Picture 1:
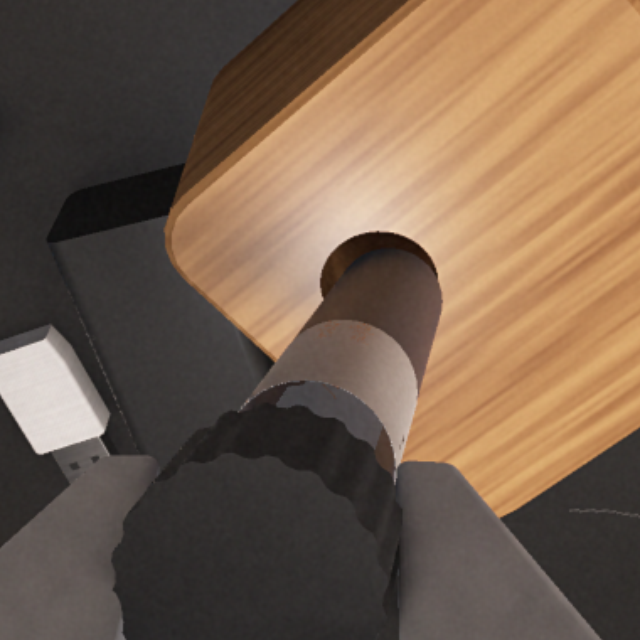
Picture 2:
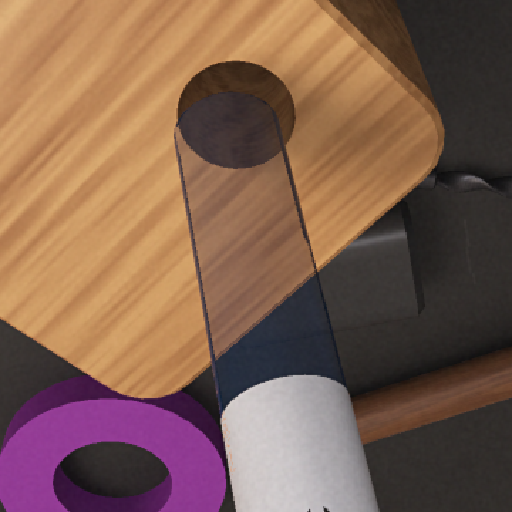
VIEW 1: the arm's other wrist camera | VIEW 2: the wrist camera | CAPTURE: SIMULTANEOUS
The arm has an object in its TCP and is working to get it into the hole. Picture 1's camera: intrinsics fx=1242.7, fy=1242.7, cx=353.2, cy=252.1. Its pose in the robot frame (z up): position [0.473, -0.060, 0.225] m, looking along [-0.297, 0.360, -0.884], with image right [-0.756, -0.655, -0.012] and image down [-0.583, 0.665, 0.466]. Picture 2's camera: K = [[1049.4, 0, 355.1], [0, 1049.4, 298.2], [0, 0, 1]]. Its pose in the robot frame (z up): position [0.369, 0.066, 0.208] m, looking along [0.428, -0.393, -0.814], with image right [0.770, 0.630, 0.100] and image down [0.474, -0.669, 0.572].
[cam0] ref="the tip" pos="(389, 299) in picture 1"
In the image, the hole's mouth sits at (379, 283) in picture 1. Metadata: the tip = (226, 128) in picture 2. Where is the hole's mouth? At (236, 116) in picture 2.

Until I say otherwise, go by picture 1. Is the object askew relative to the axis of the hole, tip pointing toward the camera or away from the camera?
Away
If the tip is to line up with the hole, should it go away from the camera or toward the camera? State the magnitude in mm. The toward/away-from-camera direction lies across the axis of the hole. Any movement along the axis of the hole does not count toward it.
Toward, 0.3 mm
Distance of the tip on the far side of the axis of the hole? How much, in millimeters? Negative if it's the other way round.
0.3
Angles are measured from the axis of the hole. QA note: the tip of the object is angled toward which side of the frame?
Right
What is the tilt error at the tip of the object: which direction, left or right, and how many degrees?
Right, 6°
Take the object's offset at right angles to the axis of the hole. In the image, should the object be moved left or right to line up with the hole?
Left
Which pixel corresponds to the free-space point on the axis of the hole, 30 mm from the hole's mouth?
(380, 395)
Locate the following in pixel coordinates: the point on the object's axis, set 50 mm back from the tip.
(345, 389)
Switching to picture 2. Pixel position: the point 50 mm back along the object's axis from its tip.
(286, 410)
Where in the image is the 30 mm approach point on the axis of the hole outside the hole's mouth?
(238, 215)
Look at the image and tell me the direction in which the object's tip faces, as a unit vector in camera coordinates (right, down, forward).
[-0.22, -0.79, 0.58]
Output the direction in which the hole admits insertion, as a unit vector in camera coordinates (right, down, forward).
[-0.10, -0.57, 0.81]
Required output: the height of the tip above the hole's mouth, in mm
4.4 mm
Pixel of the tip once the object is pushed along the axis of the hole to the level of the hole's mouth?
(226, 115)
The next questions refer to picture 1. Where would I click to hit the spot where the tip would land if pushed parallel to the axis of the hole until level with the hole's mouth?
(389, 285)
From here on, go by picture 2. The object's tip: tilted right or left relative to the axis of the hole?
Left
